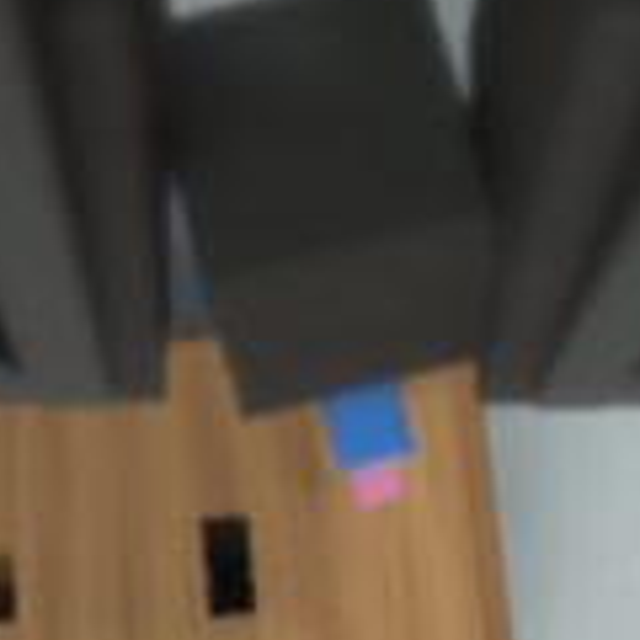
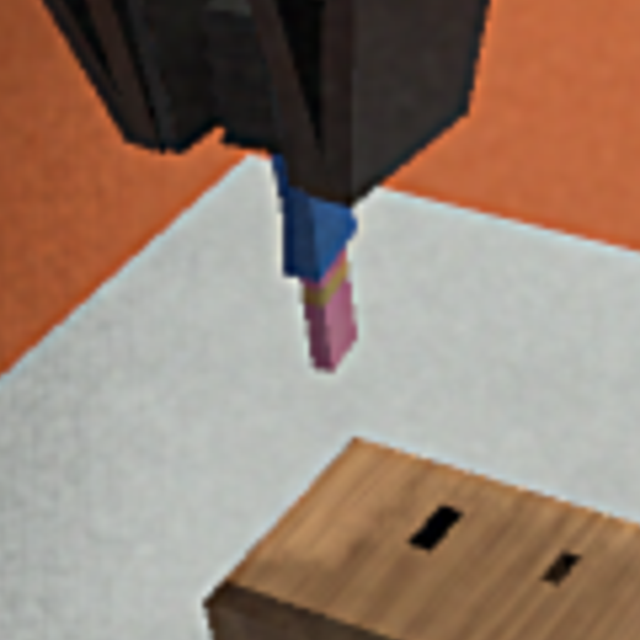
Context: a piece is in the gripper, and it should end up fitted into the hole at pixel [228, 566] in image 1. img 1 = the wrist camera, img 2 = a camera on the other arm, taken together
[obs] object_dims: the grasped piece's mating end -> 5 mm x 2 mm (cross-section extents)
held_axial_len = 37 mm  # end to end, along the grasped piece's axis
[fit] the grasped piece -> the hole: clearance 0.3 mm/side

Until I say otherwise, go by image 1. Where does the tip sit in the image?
(367, 454)

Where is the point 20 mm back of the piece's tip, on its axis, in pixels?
(344, 305)

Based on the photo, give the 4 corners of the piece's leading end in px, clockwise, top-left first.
(334, 411), (374, 401), (400, 497), (359, 508)

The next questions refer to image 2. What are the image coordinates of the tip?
(335, 353)

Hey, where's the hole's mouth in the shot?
(436, 527)

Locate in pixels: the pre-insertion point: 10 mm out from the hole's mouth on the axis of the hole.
(421, 440)

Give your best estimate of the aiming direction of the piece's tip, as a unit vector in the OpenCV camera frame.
[0.06, 0.84, 0.54]

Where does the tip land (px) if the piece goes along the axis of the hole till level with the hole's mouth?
(362, 507)

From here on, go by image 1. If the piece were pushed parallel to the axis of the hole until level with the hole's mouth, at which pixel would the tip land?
(365, 546)

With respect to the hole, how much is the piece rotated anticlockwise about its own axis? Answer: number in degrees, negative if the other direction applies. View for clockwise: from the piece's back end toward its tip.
8.5

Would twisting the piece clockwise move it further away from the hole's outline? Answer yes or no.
No

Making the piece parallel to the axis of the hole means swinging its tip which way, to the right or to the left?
Left

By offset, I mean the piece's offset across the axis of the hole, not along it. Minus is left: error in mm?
7.5 mm

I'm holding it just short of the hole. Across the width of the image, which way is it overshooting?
To the right.

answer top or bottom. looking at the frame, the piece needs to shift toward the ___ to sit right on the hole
bottom

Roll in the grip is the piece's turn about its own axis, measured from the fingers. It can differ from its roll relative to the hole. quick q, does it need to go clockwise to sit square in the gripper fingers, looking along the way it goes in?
yes

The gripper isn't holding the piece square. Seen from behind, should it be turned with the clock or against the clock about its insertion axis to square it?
It should be turned with the clock.

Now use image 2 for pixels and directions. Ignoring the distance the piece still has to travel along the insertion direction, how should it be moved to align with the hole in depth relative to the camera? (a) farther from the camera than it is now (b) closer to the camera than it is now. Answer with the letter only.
b

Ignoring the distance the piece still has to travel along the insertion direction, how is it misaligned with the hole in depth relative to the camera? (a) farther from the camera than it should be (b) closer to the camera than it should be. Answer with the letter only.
a
